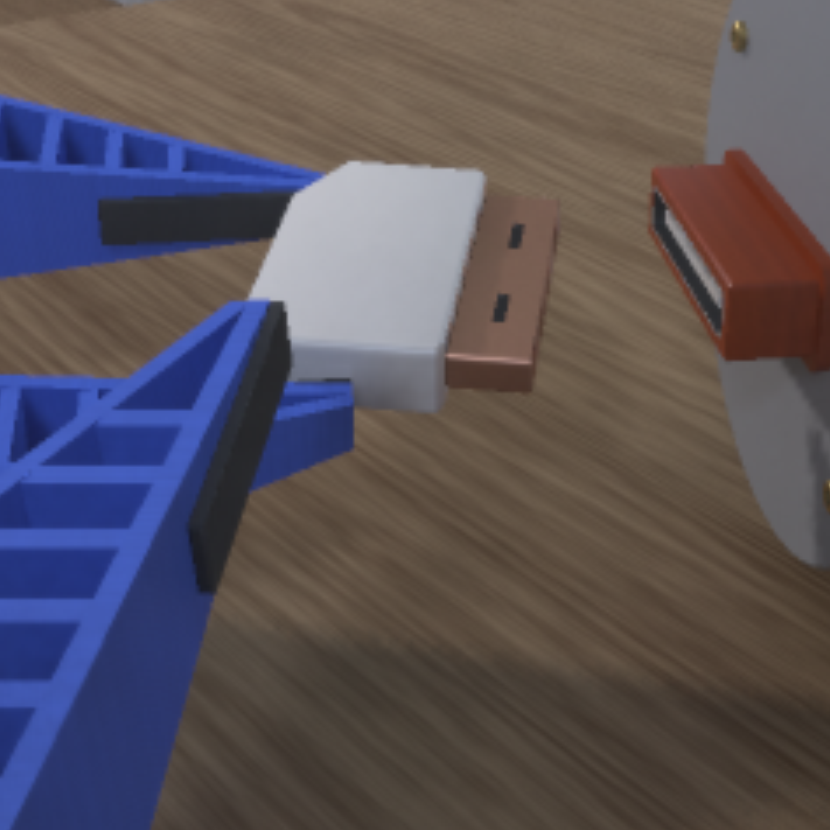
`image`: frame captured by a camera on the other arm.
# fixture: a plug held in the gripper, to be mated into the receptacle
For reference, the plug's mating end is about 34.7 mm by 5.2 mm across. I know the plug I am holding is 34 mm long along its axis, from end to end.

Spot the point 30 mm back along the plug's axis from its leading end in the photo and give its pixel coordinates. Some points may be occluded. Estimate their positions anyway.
(305, 272)
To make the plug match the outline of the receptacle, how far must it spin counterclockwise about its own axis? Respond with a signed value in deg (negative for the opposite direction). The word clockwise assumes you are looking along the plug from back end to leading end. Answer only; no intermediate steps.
11.1
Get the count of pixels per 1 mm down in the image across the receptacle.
7.7
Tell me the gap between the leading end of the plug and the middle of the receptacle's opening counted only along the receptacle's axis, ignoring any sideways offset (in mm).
19 mm
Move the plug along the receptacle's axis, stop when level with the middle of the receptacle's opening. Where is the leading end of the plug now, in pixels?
(697, 282)
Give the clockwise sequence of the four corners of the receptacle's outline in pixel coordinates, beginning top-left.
(654, 187), (723, 295), (720, 338), (652, 225)
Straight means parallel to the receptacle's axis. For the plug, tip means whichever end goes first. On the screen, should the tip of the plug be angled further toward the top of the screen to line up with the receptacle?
Yes
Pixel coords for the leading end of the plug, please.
(547, 290)
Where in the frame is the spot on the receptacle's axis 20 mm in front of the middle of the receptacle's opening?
(532, 265)
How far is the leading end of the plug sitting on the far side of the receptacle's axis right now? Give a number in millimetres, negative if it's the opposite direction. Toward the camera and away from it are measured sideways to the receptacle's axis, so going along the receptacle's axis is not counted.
-6
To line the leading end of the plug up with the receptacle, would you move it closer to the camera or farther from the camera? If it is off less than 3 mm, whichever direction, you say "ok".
farther
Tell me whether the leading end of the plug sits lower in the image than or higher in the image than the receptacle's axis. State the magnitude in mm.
lower, 3 mm
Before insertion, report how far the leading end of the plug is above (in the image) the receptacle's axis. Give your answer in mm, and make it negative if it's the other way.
-3
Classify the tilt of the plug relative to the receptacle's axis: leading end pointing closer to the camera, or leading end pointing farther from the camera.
closer
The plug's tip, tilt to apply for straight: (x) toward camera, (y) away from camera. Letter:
y
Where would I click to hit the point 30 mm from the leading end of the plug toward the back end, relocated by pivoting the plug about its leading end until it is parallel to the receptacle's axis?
(298, 304)
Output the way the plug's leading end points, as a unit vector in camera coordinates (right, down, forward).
[1.00, 0.07, -0.01]
